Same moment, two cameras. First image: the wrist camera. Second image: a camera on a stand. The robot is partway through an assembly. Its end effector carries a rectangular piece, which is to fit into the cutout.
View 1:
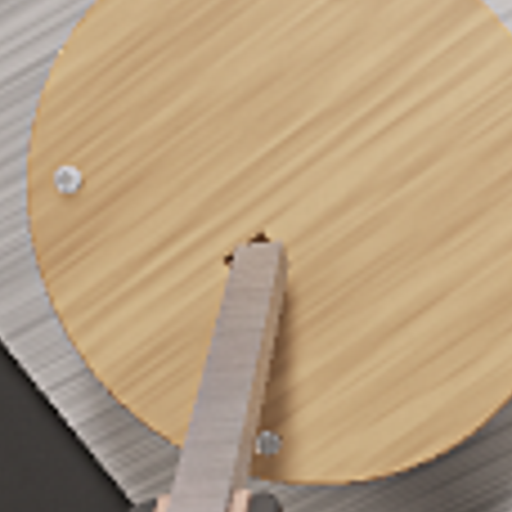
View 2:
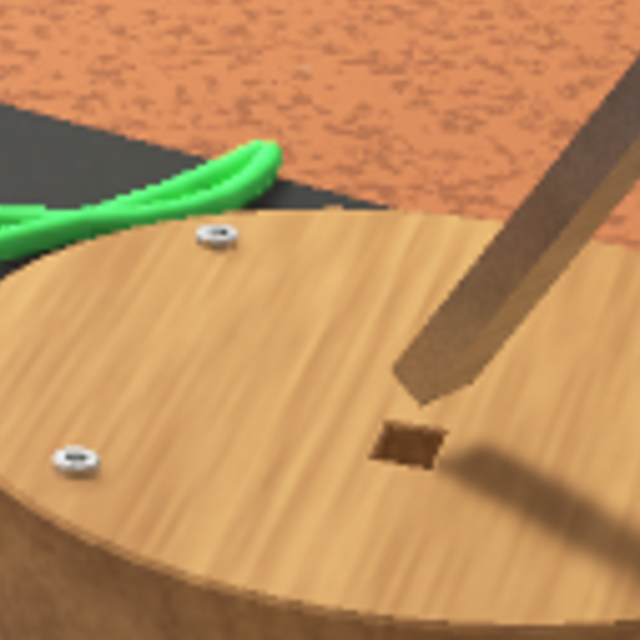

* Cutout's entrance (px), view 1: (252,261)
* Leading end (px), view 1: (263,254)
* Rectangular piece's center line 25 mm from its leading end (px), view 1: (242,344)
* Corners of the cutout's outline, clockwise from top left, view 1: (222,261), (261,233), (281,260), (242,288)
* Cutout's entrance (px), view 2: (409,444)
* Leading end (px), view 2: (430,376)
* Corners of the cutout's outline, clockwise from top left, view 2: (389,421), (446,431), (430,467), (372,458)
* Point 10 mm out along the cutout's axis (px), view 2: (420,350)
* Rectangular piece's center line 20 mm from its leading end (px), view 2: (533,249)
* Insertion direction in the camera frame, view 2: [-0.08, 0.90, 0.44]
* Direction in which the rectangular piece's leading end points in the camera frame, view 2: [-0.44, 0.58, 0.68]
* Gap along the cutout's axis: 6 mm
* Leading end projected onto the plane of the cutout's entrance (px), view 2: (424,431)
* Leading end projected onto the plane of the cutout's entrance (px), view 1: (270,253)

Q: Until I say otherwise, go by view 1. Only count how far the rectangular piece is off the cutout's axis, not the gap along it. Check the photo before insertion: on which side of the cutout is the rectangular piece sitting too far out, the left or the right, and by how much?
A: The right, 3 mm

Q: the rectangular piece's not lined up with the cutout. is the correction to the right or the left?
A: to the left

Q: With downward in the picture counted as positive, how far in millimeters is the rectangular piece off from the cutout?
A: -1 mm

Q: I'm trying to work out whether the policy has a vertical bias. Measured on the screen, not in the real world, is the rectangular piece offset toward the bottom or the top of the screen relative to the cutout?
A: Top

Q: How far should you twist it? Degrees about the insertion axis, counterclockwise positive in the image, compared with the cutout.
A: +28

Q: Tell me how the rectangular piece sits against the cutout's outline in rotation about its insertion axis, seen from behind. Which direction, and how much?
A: Clockwise, 28 degrees

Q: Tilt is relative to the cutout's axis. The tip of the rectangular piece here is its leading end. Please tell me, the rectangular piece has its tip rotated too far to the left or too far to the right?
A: Too far to the left.

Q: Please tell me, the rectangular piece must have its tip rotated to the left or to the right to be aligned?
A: To the right.

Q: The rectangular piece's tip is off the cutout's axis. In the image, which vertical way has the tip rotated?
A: Up

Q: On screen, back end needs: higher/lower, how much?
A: Higher, 31°

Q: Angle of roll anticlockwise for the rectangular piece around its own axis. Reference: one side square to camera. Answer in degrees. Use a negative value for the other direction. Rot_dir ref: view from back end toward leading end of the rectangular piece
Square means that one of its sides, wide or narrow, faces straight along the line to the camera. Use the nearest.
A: 26

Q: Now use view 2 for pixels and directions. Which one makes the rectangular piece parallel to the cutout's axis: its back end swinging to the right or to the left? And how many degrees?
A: 24° left

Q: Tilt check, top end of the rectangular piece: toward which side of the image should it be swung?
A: Left
